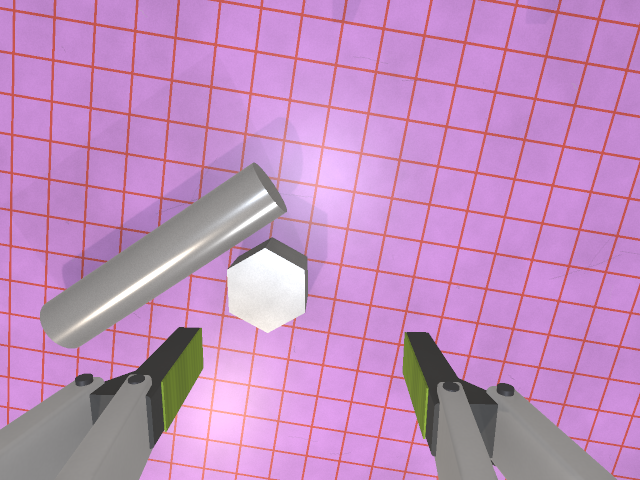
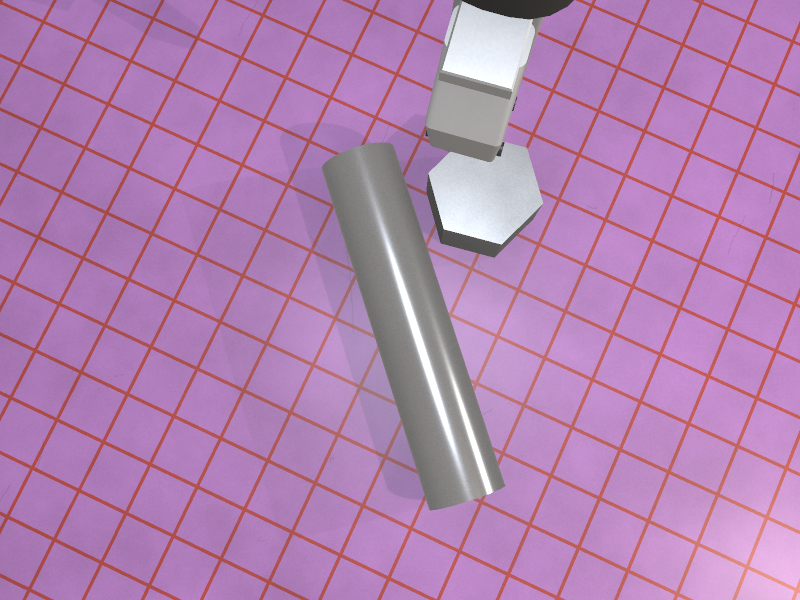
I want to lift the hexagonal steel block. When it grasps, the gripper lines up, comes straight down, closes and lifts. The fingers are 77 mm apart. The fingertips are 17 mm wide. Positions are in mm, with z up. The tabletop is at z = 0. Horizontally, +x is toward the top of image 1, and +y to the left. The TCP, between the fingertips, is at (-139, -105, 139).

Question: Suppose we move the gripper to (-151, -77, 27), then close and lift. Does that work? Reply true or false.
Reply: true
